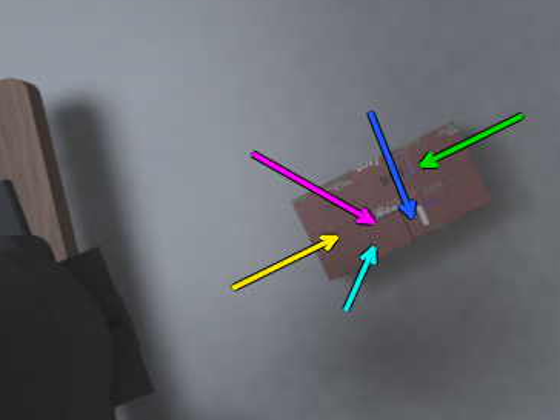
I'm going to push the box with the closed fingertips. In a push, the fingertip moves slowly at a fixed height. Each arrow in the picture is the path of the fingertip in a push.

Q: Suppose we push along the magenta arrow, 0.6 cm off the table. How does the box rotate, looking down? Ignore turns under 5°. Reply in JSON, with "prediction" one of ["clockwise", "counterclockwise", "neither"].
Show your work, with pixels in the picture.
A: The push goes from [254, 154] to [371, 221].
In the picture, it goes mostly right.
The center of mass is at [394, 201].
The push's line passes below the center of mass.
Pushing right, below the center of mass, turns it counterclockwise.
Answer: {"prediction": "counterclockwise"}
